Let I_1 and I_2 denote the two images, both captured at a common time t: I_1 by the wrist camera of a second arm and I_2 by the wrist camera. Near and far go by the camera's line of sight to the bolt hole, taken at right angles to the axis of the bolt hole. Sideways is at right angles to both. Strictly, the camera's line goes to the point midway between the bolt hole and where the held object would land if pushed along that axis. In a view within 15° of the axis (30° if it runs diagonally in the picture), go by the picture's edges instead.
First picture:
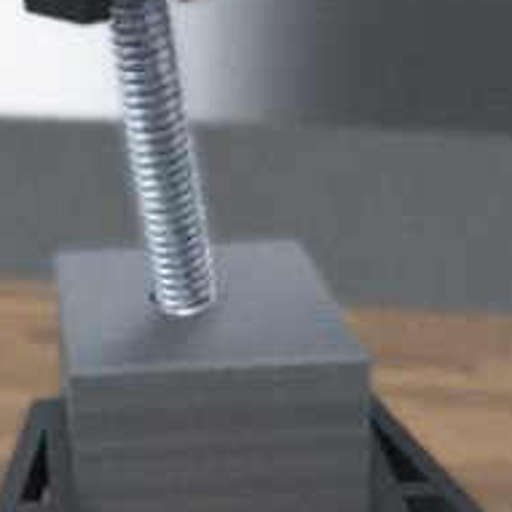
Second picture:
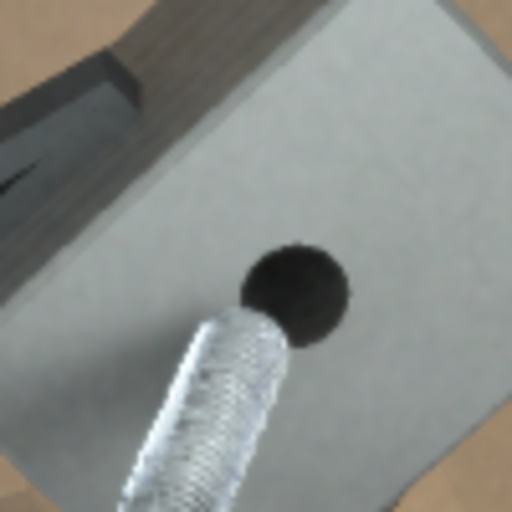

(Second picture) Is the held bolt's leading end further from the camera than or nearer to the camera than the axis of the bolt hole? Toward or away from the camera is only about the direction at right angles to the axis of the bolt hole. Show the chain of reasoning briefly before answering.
The second picture: tip at (242, 349), bolt hole at (294, 296)
The first picture: tip at (186, 300), bolt hole at (182, 296)
Let g be the gap along the axis, d the offset away from the second picture's camera, and s the offset to the right in the second picture
s ≈ -4.3 mm
In the second picture it looks 1.3 mm out along the axis: 0.35 g + 0.94 d + 0.03 s = 1.3
In the first picture it looks -0.4 mm out along the axis: 0.95 g - 0.05 d + 0.3 s = -0.4
Solving: g = 1.0 mm, d = 1.1 mm
Final answer: further

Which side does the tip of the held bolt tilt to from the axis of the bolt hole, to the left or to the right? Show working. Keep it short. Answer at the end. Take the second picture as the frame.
Tip at (242, 349)
20 mm back along its center line: (183, 485)
If it were straight, that would be at (298, 460)
The difference has a component of 113.5 px to the left
At about 17.65 px/mm, that's 113.5 / 17.65 = 6.4 mm
Its rear end leans asin(6.4 / 20) = 19° that way, so its tip points to the right
Final answer: right

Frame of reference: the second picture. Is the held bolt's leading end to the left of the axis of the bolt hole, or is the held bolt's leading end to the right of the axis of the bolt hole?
left

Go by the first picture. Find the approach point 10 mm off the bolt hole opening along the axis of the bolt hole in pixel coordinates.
(181, 201)

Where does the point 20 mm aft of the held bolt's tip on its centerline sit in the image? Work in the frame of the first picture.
(156, 126)

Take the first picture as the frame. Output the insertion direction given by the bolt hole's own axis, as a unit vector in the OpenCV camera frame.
[0.06, 0.93, 0.35]

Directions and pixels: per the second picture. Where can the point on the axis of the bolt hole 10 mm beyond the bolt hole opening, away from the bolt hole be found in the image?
(323, 347)

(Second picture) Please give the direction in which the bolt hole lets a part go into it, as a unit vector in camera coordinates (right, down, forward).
[0.01, -0.35, 0.94]

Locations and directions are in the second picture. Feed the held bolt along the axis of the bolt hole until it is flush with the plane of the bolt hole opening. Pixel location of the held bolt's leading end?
(240, 344)

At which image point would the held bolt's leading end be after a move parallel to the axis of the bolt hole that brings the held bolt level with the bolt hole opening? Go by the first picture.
(186, 309)
